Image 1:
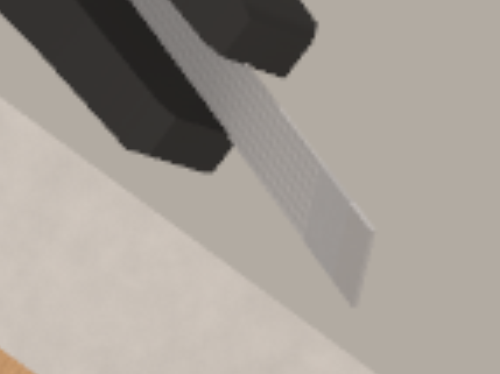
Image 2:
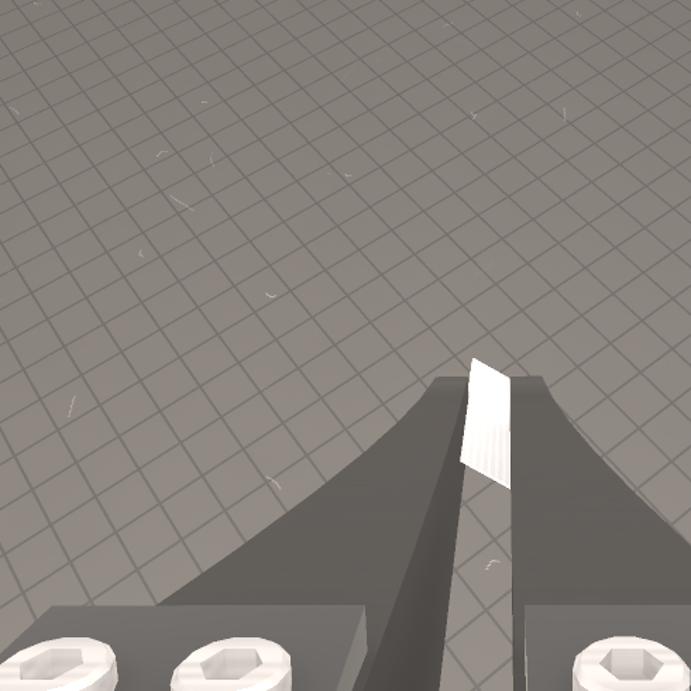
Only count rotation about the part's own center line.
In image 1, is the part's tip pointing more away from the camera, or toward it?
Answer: Toward
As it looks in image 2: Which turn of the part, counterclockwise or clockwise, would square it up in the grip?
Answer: Counterclockwise
